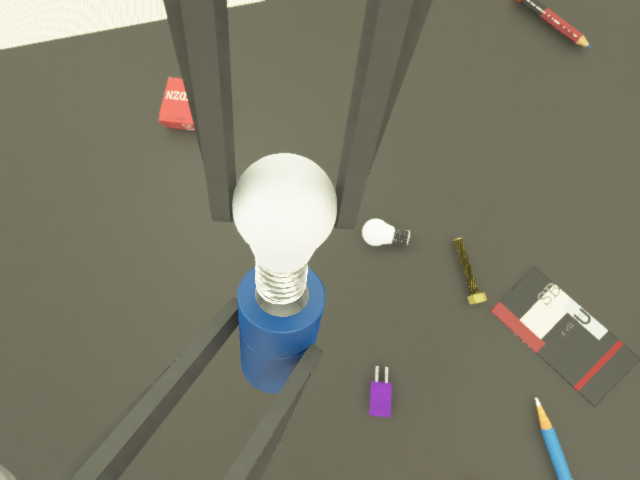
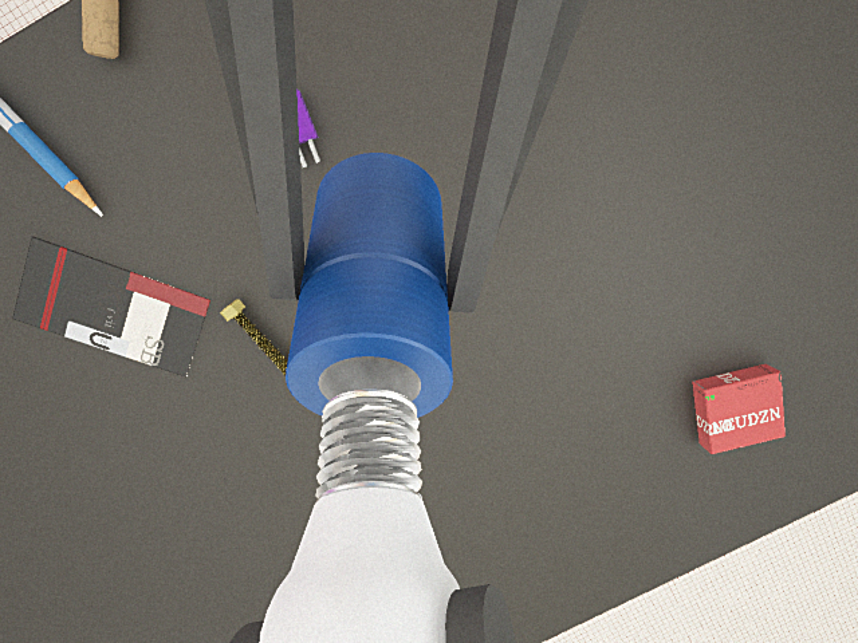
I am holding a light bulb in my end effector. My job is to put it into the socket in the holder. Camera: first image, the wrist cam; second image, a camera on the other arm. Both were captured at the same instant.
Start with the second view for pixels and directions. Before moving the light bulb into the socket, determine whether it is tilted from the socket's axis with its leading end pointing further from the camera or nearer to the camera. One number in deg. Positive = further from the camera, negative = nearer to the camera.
-2
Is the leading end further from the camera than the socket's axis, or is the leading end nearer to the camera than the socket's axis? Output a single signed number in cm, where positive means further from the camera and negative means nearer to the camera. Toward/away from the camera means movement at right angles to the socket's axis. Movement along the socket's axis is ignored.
-0.1
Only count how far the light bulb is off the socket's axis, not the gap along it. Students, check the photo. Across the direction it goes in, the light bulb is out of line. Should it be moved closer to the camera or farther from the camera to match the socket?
Farther
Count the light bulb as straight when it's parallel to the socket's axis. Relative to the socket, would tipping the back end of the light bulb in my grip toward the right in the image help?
No
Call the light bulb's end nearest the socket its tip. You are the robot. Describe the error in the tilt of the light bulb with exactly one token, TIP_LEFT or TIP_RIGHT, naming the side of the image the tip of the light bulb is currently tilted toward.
TIP_LEFT
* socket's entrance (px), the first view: [282, 293]
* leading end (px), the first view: [280, 285]
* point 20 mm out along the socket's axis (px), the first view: [286, 248]
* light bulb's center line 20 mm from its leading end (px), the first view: [283, 234]
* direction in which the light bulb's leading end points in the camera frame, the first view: [-0.11, 0.70, 0.71]
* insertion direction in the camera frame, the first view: [-0.13, 0.67, 0.74]
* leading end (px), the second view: [370, 410]
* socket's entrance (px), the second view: [370, 386]
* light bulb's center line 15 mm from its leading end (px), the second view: [369, 515]
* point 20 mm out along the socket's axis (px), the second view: [363, 519]
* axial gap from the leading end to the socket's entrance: 0.5 cm
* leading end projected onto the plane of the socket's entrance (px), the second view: [371, 383]
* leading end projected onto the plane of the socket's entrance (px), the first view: [279, 294]
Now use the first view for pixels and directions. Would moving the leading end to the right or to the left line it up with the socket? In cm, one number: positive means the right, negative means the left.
0.1
